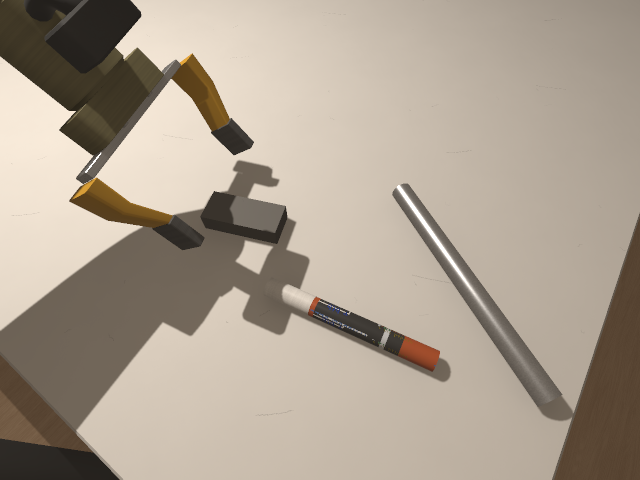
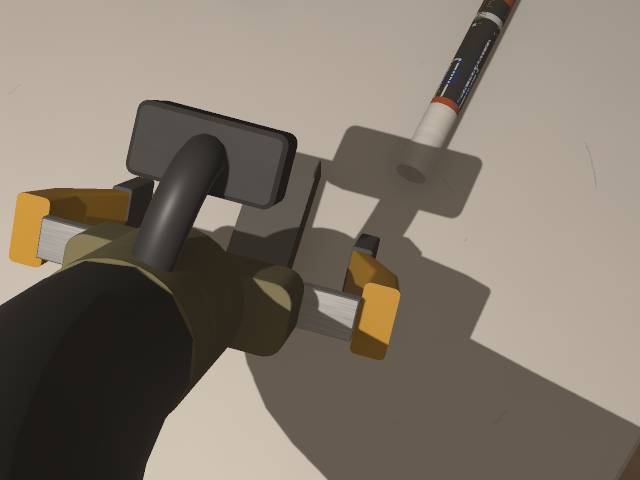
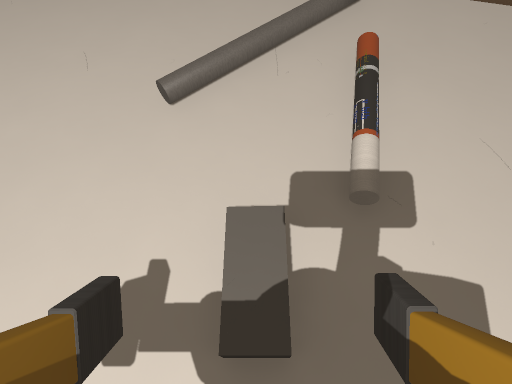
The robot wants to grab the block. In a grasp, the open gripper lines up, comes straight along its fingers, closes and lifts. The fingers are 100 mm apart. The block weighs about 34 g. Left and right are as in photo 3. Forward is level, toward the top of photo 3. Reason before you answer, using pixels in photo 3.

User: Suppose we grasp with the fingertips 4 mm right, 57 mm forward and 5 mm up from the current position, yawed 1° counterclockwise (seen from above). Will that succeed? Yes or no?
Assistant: Open fingertips: (150, 182) and (362, 172)
Their height above the table: 40 mm
Way in: clear.
Between the pads: nothing. They close 27 mm to the side of it.
Answer: No
